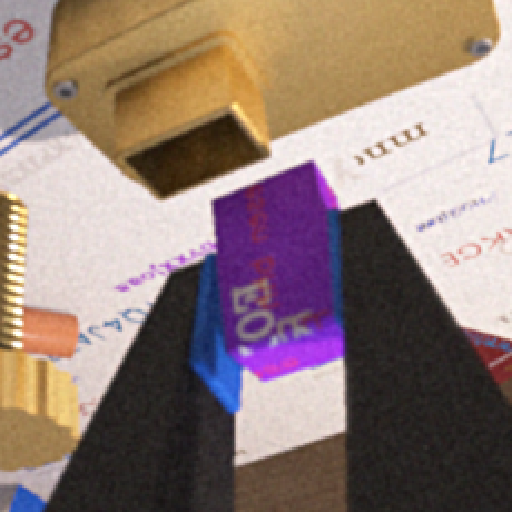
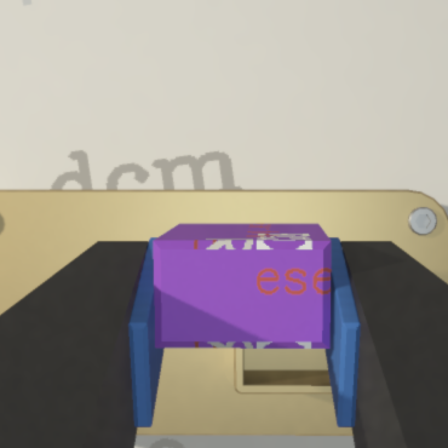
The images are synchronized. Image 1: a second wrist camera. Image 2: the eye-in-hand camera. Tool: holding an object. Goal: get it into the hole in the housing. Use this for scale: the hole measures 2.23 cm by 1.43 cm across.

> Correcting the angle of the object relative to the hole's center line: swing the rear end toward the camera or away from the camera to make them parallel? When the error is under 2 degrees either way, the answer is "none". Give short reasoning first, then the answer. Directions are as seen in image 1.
Tip at (274, 194)
30 mm back along its center line: (298, 331)
If it were straight, that would be at (299, 336)
The difference has a component of 4.3 px toward the camera
At about 2.71 px/mm, that's 4.3 / 2.71 = 1.6 mm
Its rear end leans asin(1.6 / 30) = 3° that way, so its tip points away from the camera
So: away

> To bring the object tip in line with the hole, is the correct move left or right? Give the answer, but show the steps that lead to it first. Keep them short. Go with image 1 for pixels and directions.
Tip at (274, 194), hole at (194, 157)
Gap along the axis ≈ 5.2 mm
Pushed straight in, it lands at (270, 173)
Its miss has a component of 74.0 px right
Scale that way ≈ 5.32 px/mm
Offset = 74.0 / 5.32 = 13.9 mm
So: left

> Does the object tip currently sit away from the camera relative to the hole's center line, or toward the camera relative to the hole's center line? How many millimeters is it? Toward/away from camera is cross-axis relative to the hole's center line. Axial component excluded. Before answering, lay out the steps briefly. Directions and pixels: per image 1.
Tip at (274, 194), hole at (194, 157)
Gap along the axis ≈ 5.2 mm
Pushed straight in, it lands at (270, 173)
Its miss has a component of 26.5 px away from the camera
Scale that way ≈ 3.41 px/mm
Offset = 26.5 / 3.41 = 7.8 mm
So: away, 7.8 mm

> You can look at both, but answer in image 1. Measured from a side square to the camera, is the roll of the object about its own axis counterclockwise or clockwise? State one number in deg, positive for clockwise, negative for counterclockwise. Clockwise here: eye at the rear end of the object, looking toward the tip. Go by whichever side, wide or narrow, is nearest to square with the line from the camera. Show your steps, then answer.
Across its tip, its midline runs from (230, 212) to (320, 176)
Square to the camera, that would run from (225, 203) to (323, 186)
So it's rolled about 18° counterclockwise
So: -18

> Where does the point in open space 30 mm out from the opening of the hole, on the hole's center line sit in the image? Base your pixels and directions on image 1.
(208, 298)

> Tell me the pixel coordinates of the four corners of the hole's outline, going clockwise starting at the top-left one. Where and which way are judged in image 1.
(122, 158), (230, 111), (264, 156), (161, 198)

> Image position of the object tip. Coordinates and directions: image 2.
(249, 265)

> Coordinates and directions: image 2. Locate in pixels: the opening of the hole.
(313, 341)

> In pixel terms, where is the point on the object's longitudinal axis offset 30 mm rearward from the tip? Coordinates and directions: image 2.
(242, 291)

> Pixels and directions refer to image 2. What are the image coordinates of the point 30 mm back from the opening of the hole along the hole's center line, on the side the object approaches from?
(326, 372)

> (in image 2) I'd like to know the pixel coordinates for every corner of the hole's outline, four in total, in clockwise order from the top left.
(242, 296), (384, 296), (383, 386), (242, 385)

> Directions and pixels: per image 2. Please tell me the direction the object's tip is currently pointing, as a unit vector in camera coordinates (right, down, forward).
[0.03, -0.15, 0.99]

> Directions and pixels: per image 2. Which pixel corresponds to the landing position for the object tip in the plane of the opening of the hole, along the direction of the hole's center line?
(249, 263)

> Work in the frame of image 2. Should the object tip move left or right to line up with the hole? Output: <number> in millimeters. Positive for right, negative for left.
+10.1

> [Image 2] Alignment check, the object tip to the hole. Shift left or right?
right
